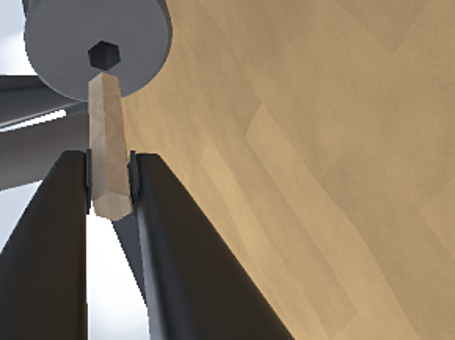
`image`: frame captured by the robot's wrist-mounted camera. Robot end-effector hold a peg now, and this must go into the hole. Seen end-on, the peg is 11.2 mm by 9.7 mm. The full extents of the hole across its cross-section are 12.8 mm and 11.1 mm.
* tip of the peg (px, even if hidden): [104, 86]
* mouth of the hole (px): [104, 56]
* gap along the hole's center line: 21.3 mm
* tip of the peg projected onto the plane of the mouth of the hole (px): [102, 56]
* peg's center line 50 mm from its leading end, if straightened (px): [110, 184]
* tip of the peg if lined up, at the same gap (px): [106, 86]
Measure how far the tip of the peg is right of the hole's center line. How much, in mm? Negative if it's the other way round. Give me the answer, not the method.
-0.7
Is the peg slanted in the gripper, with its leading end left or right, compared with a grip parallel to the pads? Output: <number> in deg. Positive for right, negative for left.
0
